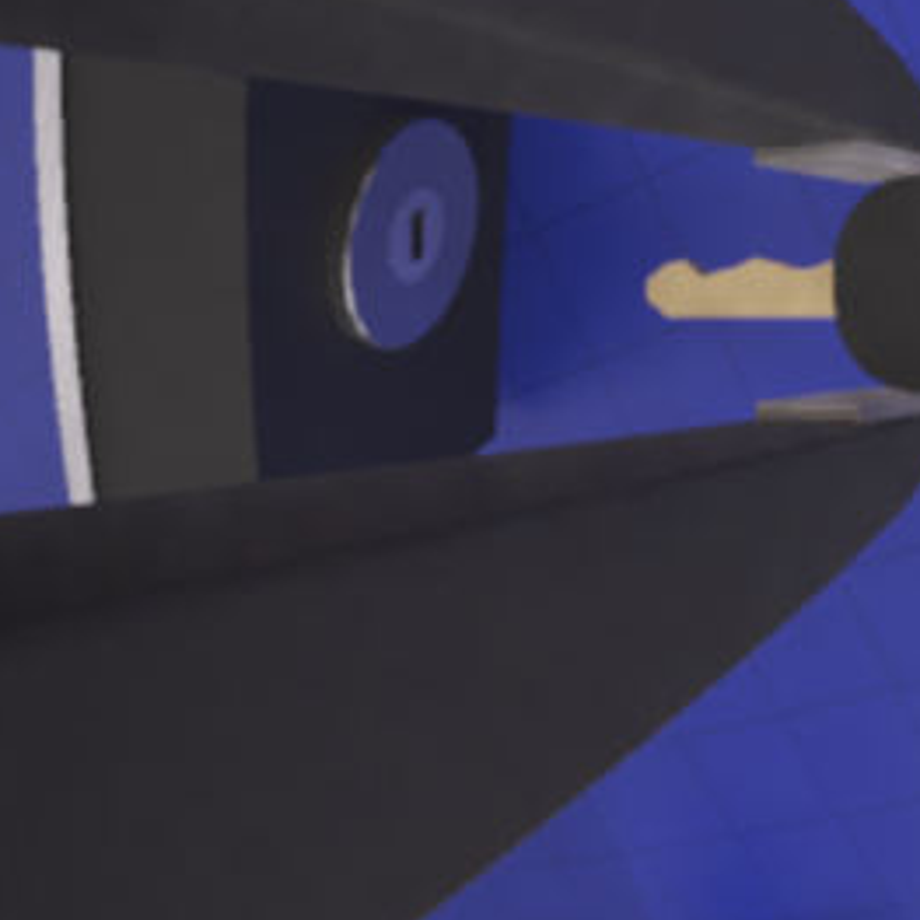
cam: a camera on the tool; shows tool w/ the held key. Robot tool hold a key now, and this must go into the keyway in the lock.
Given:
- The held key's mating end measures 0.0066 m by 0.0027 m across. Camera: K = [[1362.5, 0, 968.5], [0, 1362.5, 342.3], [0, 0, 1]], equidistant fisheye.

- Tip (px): (653, 289)
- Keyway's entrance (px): (417, 235)
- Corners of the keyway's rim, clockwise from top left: (411, 213), (424, 207), (422, 257), (410, 263)
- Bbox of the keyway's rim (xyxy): [410, 207, 424, 263]
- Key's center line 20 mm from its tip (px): (801, 285)
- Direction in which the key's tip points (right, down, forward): [-0.93, 0.00, 0.38]
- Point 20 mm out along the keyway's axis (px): (546, 268)
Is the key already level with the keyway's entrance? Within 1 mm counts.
No
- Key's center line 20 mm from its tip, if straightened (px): (812, 329)
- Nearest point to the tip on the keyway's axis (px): (669, 300)
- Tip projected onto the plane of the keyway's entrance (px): (395, 223)
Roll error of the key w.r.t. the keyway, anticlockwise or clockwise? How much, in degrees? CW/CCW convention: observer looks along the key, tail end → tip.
Hard to tell from this view: probably between 30 deg clockwise and 0 deg. I'd look again from closer, or from another side.
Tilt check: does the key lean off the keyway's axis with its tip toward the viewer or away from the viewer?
Away
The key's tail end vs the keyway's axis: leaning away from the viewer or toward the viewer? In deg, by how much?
14 deg toward
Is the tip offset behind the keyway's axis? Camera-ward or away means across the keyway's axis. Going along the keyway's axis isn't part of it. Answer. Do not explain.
No
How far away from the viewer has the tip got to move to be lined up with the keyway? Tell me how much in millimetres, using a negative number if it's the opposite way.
5.9
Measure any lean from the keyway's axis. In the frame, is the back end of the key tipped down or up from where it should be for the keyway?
up
